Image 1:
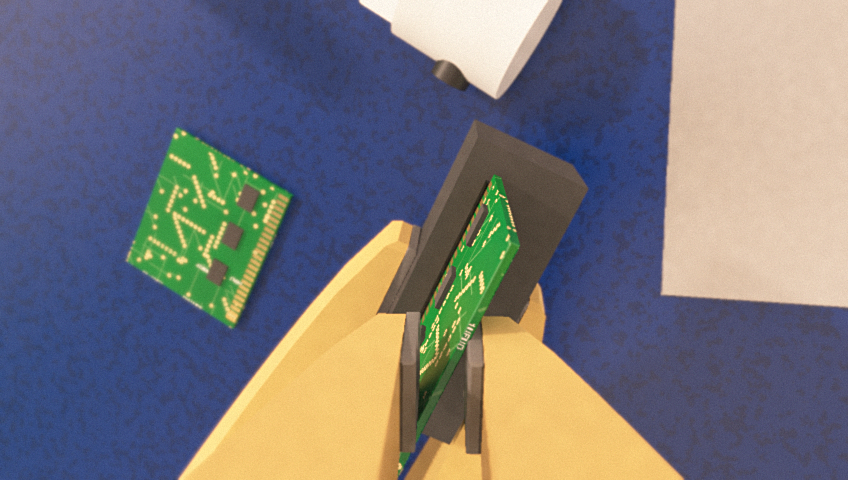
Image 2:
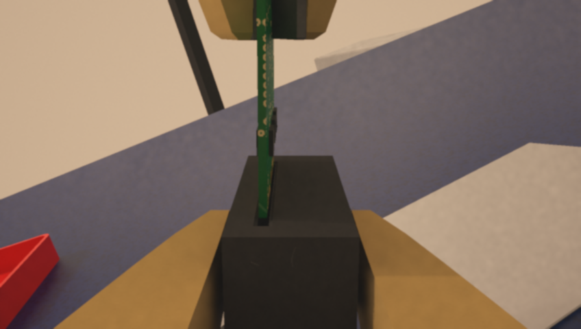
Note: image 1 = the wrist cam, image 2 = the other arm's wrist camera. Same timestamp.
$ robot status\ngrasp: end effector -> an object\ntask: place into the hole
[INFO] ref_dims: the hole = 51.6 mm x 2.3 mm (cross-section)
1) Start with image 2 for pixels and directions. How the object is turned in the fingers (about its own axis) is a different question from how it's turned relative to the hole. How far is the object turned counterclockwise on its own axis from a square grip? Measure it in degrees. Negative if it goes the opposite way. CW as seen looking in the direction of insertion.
-24
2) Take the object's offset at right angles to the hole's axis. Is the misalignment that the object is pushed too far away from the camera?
Yes
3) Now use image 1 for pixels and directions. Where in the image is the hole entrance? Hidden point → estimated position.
(438,293)
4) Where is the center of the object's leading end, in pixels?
(444,282)
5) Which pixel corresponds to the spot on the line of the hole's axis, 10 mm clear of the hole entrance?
(438,311)
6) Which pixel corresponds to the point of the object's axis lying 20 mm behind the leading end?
(443,319)
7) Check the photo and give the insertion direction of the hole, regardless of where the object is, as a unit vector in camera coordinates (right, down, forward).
[0.03, -0.30, 0.95]
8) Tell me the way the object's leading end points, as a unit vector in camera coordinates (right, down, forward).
[0.03, -0.30, 0.95]
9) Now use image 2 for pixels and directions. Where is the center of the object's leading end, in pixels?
(267,183)
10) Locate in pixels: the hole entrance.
(267,187)
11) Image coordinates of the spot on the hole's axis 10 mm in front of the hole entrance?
(267,146)
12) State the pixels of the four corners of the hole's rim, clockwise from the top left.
(267,161), (275,161), (268,224), (256,224)
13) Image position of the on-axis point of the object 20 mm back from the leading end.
(267,100)
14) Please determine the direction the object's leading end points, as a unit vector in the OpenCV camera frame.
[0.00, 0.97, 0.24]
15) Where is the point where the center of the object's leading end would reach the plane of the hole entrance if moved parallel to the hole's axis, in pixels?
(267,184)
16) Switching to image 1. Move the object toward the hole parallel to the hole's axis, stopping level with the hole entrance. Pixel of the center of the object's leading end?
(444,281)
